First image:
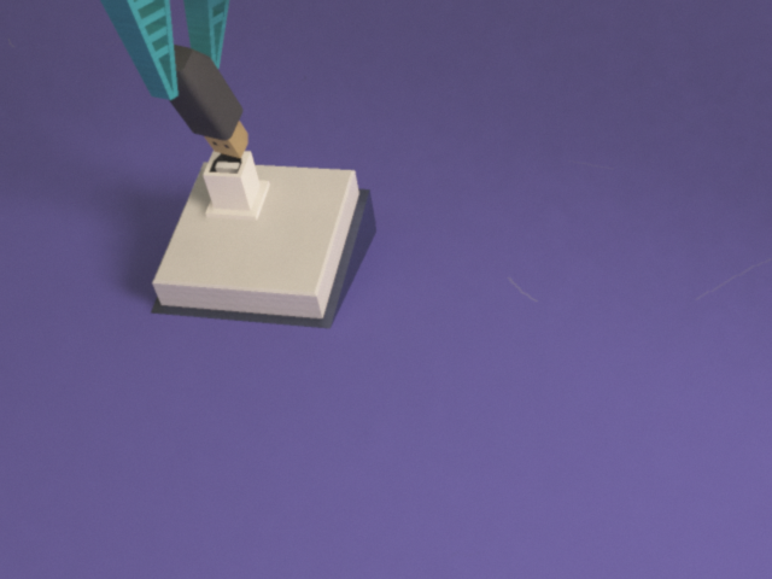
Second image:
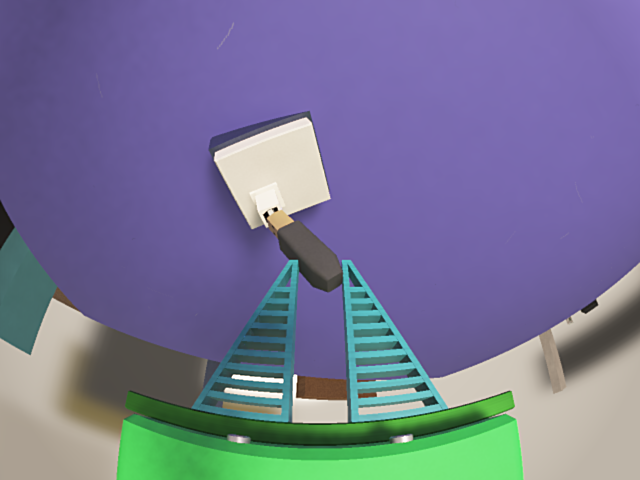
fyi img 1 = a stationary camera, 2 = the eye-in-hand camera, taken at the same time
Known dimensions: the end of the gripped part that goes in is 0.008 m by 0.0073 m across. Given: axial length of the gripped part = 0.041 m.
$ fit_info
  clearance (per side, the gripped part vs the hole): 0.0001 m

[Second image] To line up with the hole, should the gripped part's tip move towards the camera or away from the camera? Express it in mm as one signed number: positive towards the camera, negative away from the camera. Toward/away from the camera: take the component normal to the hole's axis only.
-4

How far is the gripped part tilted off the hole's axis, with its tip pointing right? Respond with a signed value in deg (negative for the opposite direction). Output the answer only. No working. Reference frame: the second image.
-18.7

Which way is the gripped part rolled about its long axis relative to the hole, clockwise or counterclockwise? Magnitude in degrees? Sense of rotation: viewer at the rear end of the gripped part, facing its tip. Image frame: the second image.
clockwise, 12.4°

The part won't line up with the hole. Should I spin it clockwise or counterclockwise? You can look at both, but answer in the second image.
Spin it 12.4° counterclockwise.

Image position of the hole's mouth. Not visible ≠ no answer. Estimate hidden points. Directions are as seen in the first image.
(227, 163)

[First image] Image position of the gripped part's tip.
(233, 143)

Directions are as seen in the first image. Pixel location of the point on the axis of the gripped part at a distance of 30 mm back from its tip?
(191, 82)

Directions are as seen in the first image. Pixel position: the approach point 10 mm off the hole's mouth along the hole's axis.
(218, 135)

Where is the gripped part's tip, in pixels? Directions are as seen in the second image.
(275, 219)

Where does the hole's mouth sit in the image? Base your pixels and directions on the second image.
(272, 215)

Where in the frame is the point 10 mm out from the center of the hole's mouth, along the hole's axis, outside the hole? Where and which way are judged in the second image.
(275, 229)

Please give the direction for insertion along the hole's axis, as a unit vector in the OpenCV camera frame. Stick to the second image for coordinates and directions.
[-0.30, -0.67, 0.68]

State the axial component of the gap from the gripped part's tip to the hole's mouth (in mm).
9 mm

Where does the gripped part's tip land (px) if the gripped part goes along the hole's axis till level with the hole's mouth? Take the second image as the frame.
(271, 208)

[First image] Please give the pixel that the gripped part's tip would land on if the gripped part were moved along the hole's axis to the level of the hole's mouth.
(240, 167)

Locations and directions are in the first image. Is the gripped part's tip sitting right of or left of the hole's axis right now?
right

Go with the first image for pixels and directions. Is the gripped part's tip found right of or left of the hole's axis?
right

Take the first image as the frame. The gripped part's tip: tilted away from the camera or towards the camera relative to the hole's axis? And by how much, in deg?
away, 15.6°

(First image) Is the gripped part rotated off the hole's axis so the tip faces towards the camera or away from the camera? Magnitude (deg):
away, 15.6°
